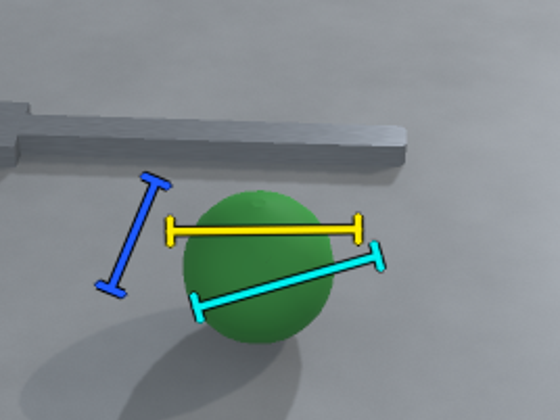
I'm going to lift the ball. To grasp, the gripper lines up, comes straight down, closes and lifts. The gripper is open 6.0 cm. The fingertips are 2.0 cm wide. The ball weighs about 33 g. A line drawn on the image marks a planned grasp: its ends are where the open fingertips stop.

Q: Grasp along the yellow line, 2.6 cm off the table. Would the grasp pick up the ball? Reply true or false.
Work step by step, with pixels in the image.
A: Open fingertips: (170, 231) and (358, 229)
Way in: clear.
The fingers overlap it by 2.0 cm from their tips.
Width at the pads: 4.2 cm
Once gripped, the pads press on it about 20° from head-on.
Weight: about 33 g
Center of mass: (258, 267), 1.5 cm horizontally from the middle of where it's gripped
The pads can hold that.
Answer: true
